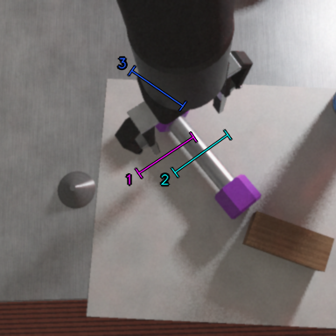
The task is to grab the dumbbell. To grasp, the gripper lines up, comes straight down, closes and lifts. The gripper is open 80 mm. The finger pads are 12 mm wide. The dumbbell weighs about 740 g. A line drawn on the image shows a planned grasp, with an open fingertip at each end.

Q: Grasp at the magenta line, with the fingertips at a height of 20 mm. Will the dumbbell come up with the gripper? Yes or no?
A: No
